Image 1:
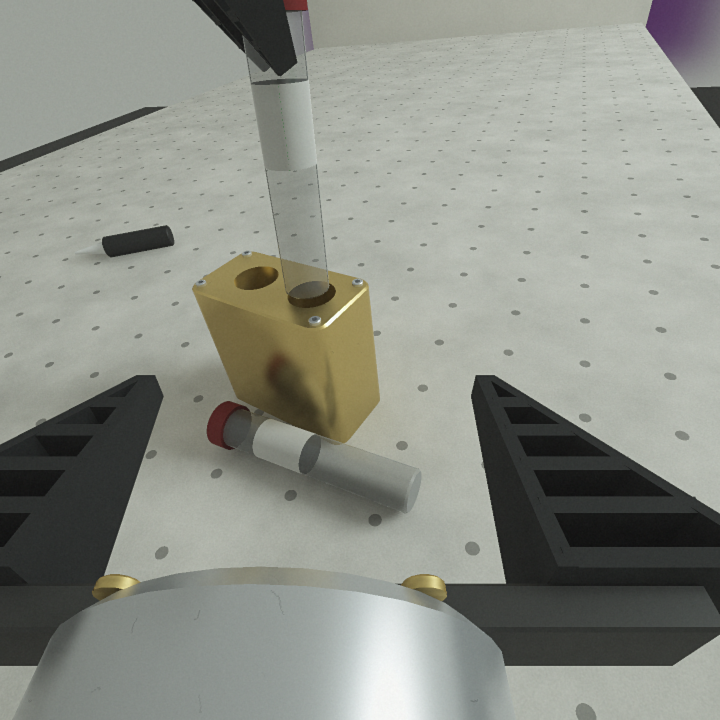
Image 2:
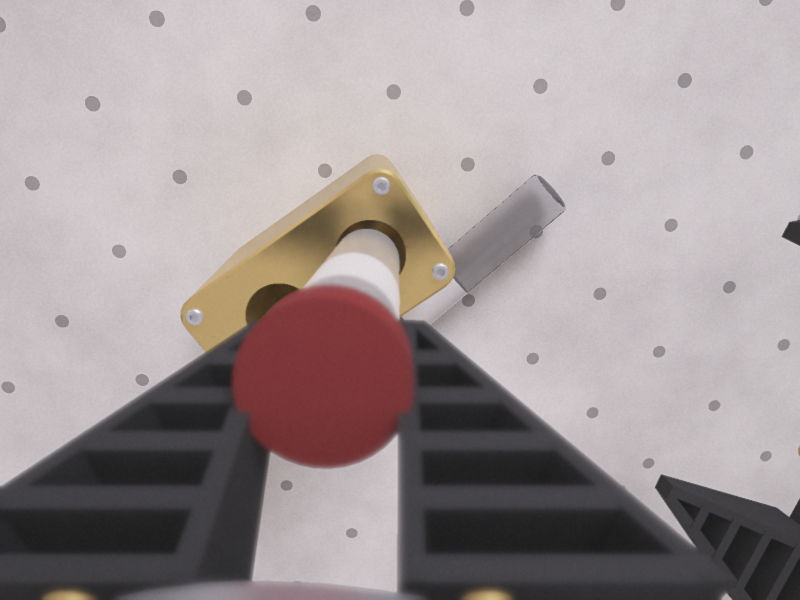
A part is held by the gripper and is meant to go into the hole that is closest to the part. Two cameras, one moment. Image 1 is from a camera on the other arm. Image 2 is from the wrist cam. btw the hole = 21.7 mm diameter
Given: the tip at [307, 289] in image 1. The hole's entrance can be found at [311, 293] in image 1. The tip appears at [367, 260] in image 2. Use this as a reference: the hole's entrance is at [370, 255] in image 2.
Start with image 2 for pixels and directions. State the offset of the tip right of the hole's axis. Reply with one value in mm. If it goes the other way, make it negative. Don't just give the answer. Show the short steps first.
Tip at [367, 260], hole at [370, 255]
Gap along the axis ≈ 2.1 mm
Pushed straight in, it lands at [367, 259]
Its miss has a component of 3.6 px left
Scale that way ≈ 3.3 px/mm
Offset = 3.6 / 3.3 = 1.1 mm
Answer: -1.1

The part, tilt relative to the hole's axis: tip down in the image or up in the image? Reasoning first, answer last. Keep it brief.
Tip at [367, 260]
50 mm back along its center line: [354, 295]
If it were straight, that would be at [365, 312]
The difference has a component of 16.7 px up in the image
At about 4.34 px/mm, that's 16.7 / 4.34 = 3.8 mm
Its back end leans asin(3.8 / 50) = 4° that way, so its tip points down in the image
Answer: Down

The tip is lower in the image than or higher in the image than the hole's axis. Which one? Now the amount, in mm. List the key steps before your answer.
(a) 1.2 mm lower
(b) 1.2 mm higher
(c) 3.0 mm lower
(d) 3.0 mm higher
Tip at [367, 260], hole at [370, 255]
Gap along the axis ≈ 2.1 mm
Pushed straight in, it lands at [367, 259]
Its miss has a component of 3.8 px down in the image
Scale that way ≈ 3.22 px/mm
Offset = 3.8 / 3.22 = 1.2 mm
Answer: a
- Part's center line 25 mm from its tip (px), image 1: [300, 234]
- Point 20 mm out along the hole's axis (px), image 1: [303, 253]
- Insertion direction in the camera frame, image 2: [-0.05, -0.29, 0.96]
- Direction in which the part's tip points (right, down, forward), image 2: [0.00, -0.22, 0.98]
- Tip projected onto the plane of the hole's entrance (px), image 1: [308, 293]

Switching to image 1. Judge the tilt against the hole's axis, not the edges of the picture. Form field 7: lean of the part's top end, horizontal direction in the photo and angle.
Right, 4°

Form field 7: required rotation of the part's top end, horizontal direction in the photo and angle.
Left, 4°
